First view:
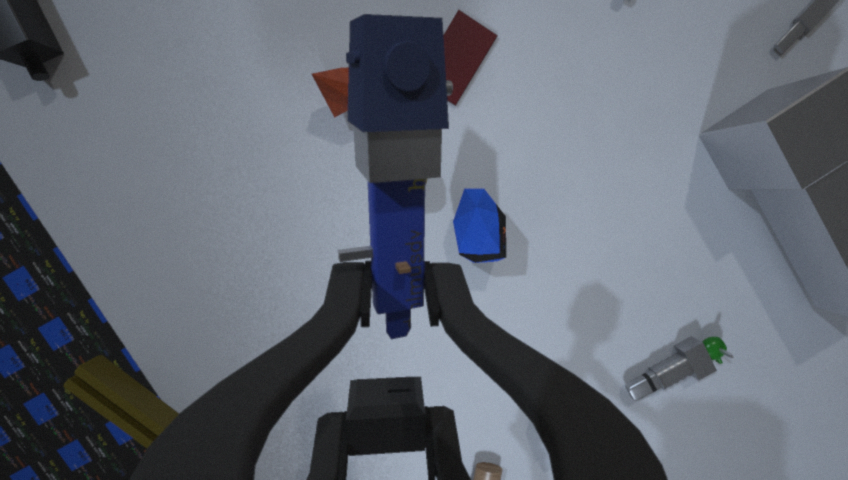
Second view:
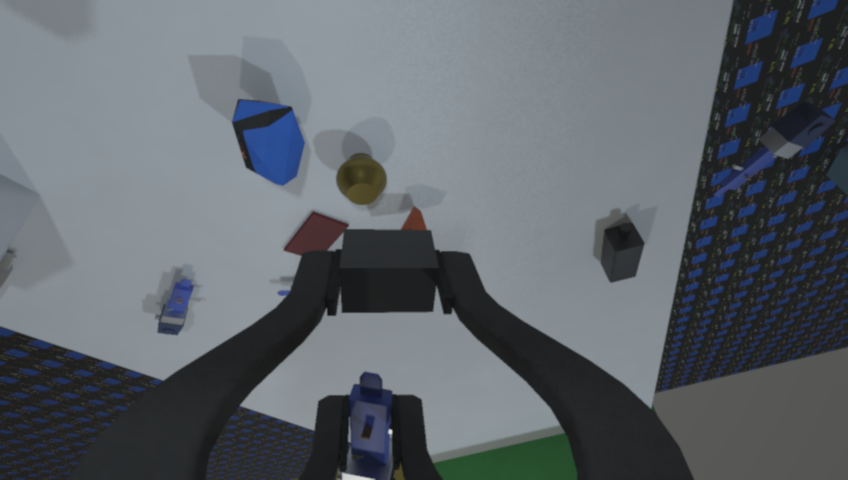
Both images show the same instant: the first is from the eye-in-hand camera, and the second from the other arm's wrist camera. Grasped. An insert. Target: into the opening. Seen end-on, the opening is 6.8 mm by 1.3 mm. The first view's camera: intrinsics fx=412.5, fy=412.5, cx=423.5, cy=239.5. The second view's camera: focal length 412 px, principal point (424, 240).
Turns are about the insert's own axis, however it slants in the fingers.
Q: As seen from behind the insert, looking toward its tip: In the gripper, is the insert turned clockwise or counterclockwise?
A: Counterclockwise

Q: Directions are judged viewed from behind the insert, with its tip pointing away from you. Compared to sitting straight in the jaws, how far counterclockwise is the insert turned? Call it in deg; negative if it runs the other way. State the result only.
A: +14

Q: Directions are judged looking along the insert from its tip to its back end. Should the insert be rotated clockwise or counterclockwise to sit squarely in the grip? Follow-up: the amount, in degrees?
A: 14 deg counterclockwise

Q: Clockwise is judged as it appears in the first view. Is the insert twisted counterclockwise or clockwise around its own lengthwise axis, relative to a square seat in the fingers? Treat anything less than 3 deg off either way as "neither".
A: Counterclockwise
